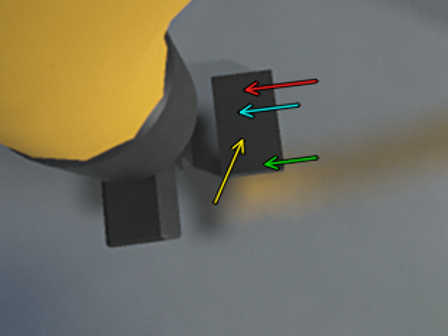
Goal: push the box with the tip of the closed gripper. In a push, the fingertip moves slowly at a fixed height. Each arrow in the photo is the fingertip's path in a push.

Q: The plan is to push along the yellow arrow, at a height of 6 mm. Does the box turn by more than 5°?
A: No.
